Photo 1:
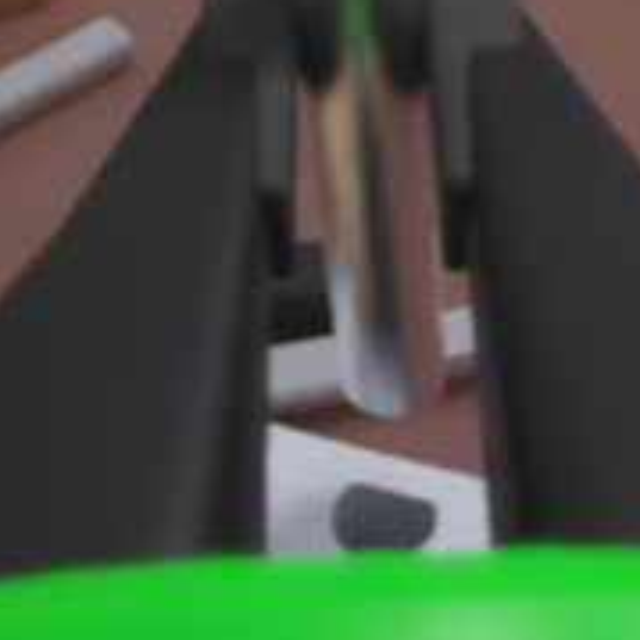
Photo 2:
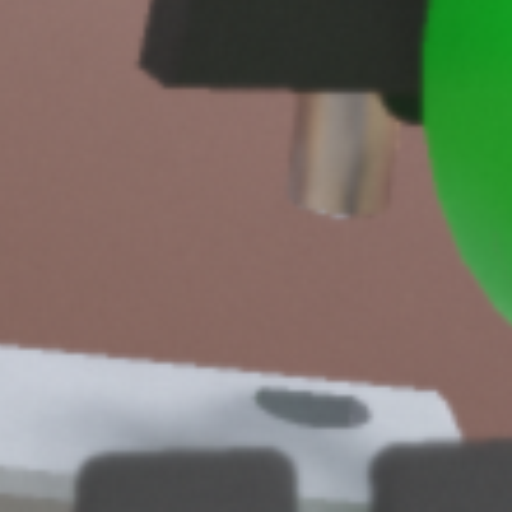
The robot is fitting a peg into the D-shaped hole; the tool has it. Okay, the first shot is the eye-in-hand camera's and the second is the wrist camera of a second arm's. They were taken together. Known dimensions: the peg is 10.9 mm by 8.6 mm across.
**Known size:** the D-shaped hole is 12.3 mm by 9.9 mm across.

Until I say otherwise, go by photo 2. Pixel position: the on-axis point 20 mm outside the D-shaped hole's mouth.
(343,223)
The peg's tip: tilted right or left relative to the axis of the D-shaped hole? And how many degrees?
3° right
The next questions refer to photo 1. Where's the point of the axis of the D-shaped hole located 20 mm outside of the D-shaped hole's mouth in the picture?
(376,419)
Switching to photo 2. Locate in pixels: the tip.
(337,201)
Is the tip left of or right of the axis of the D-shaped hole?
left
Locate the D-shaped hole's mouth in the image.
(312,405)
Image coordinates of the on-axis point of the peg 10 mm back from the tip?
(348,108)
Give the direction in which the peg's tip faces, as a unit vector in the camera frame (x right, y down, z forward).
[-0.11, 0.97, 0.20]
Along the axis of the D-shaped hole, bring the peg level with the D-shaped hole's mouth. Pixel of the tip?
(305,385)
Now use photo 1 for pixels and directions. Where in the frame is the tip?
(394,378)
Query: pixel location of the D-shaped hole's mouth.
(383,517)
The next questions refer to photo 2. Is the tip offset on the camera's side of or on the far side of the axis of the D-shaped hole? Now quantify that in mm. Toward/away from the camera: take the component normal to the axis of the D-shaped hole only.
5.3 mm to the far side
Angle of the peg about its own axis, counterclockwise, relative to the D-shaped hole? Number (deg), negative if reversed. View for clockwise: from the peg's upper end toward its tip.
22
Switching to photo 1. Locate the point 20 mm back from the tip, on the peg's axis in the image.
(381,246)
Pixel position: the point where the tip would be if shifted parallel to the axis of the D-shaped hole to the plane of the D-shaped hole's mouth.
(399,480)
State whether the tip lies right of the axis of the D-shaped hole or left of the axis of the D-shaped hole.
right
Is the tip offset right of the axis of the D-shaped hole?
yes
